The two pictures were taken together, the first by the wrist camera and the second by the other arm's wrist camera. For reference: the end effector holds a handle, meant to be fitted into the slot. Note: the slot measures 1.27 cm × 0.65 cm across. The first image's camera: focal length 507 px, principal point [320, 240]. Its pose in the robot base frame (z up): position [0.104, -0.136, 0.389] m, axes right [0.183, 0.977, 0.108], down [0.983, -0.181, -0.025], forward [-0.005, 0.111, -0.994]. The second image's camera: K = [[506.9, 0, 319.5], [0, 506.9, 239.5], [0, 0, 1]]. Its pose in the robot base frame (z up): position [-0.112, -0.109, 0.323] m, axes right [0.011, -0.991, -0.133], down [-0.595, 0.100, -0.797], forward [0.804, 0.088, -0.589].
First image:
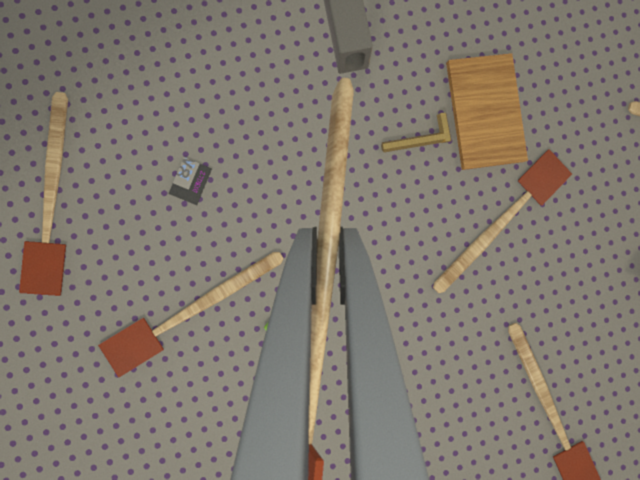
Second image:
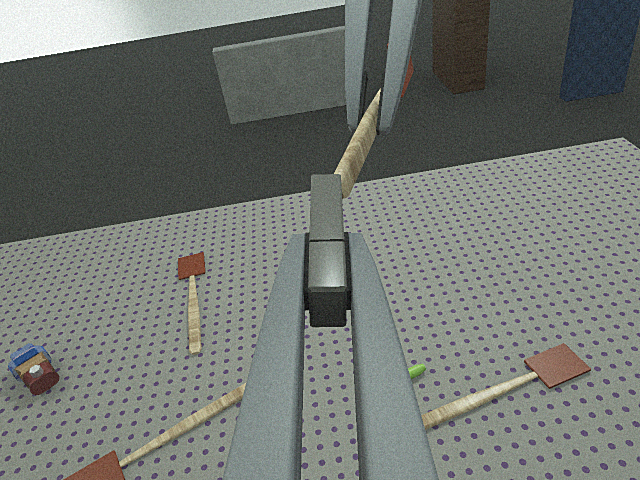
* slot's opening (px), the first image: [354, 61]
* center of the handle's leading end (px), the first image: [343, 81]
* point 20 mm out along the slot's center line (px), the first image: [367, 120]
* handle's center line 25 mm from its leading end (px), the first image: [336, 155]
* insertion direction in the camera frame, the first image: [-0.19, -0.98, 0.07]
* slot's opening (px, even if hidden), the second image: [326, 193]
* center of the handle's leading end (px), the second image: [338, 191]
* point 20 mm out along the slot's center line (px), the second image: [325, 163]
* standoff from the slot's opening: 0.48 cm
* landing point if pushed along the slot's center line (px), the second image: [338, 199]
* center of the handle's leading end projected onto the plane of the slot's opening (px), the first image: [341, 67]
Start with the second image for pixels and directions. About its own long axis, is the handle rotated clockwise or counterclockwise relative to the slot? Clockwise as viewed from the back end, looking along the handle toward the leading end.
clockwise
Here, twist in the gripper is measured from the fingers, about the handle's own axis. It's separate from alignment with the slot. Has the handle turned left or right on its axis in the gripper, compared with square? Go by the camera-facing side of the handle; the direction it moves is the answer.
left
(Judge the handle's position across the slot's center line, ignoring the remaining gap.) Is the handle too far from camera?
Yes
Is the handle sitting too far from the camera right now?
Yes
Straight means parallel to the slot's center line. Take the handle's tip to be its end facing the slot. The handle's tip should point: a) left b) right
b
